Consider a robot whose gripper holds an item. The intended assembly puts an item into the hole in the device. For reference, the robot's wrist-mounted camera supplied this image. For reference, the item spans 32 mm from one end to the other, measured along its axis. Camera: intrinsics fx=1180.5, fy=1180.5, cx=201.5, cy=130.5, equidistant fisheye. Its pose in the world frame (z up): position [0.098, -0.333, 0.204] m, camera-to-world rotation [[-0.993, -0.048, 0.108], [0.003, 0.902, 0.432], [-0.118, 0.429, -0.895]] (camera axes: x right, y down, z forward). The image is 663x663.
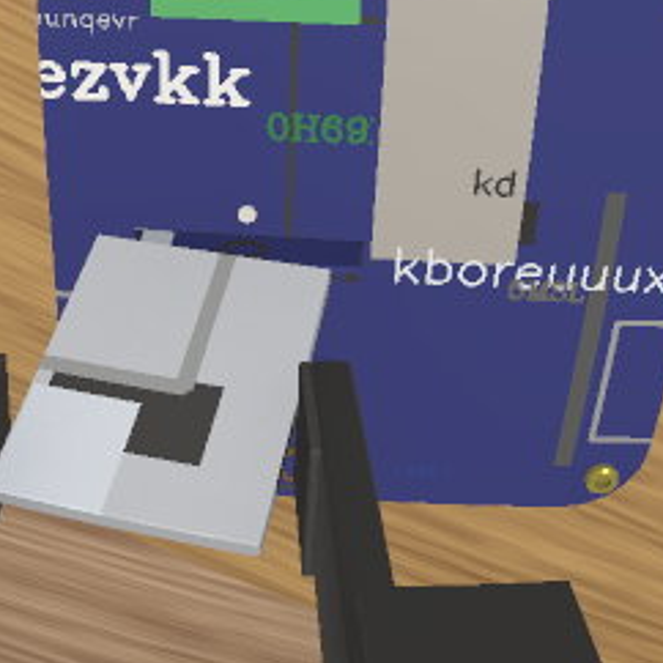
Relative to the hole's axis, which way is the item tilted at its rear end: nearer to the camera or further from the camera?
further

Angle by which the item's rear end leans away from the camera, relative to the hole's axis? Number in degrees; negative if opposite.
15

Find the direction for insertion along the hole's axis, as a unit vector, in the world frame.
[0.00, 0.00, -1.00]

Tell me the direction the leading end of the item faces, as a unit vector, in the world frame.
[-0.14, -0.25, -0.96]

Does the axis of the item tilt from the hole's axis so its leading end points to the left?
no

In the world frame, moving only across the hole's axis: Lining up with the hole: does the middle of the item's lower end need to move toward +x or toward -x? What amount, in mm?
2.5 mm -x

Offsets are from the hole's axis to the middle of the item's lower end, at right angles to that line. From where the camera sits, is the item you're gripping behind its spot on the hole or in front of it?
In front
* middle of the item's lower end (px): (212, 258)
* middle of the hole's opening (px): (246, 251)
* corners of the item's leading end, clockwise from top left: (98, 233), (330, 268), (330, 282), (100, 247)
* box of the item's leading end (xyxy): [98, 233, 330, 282]
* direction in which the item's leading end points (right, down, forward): [0.25, -0.63, 0.74]
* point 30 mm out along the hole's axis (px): (217, 421)
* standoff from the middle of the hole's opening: 11.9 mm
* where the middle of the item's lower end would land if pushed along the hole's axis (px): (224, 201)
